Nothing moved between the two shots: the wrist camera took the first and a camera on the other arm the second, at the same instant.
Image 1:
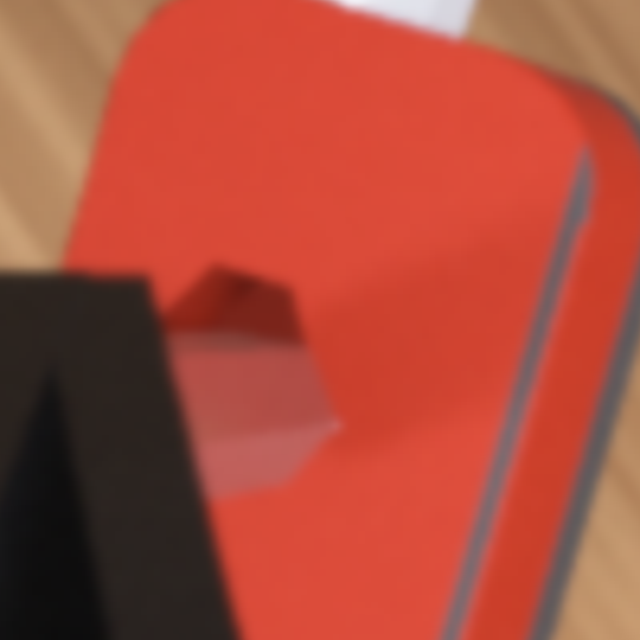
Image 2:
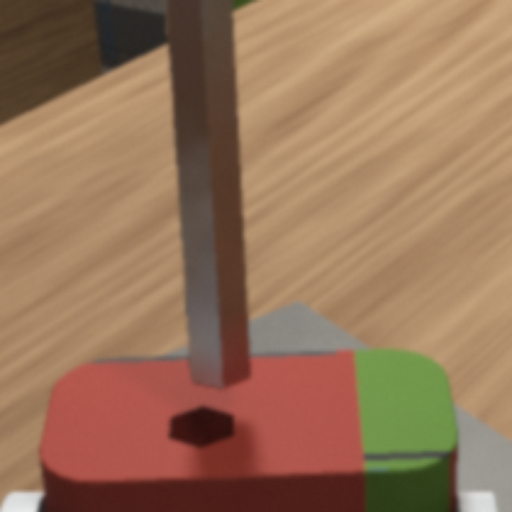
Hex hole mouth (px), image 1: [233, 344]
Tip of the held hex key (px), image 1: [260, 408]
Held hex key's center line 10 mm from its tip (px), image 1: [201, 415]
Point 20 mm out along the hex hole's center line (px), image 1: [48, 336]
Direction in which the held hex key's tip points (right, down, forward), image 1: [0.00, -0.09, 1.00]
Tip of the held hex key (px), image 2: [220, 375]
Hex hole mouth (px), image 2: [201, 426]
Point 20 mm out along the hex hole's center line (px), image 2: [188, 222]
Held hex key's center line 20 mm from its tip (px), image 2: [207, 160]
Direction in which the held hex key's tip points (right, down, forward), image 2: [0.02, 0.93, 0.37]
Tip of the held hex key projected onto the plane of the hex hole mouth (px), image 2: [222, 408]
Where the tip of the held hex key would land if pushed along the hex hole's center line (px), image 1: [287, 407]

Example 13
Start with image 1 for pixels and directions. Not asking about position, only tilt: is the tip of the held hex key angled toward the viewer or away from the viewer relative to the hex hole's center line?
Away

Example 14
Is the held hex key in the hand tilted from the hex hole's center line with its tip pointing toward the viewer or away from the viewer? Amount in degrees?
5.5 deg away

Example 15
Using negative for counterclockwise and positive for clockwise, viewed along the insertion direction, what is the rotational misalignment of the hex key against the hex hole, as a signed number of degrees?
-6.4°

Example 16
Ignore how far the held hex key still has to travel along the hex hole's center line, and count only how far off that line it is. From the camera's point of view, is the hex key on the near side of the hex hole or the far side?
The near side.

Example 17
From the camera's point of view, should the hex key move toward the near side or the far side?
Toward the far side.

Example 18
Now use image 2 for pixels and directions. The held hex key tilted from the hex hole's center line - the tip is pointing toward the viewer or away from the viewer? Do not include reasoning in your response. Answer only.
Toward

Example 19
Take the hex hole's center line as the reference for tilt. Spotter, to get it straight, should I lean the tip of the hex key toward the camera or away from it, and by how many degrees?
Away from the camera, 5.6°
